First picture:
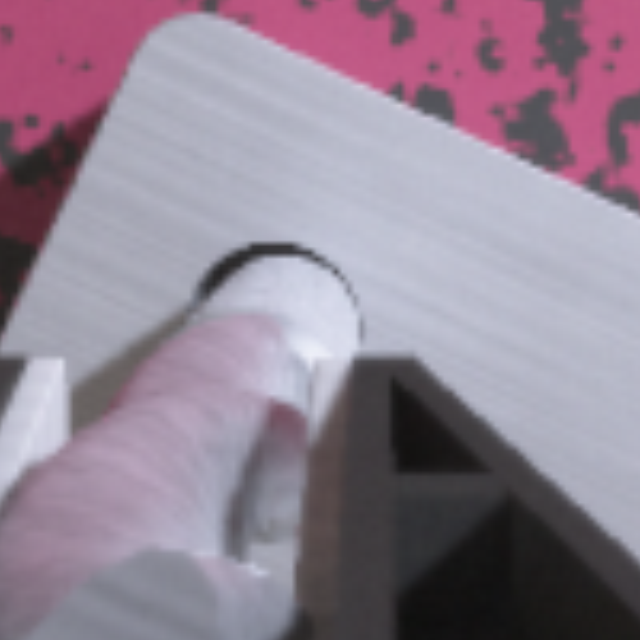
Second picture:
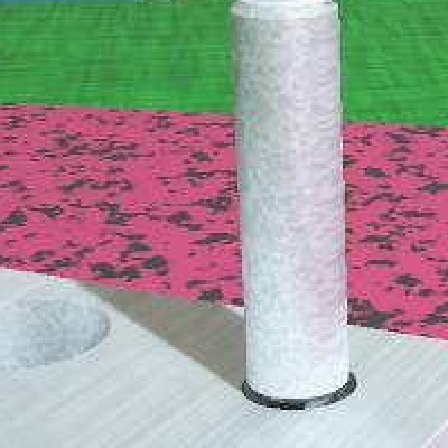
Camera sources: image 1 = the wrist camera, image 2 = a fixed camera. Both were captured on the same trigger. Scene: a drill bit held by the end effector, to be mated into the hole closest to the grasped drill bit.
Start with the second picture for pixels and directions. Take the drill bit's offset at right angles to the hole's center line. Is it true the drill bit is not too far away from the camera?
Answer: Yes
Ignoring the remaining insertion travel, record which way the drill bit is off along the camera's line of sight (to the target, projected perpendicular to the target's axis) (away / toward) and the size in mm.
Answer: Toward, 1 mm
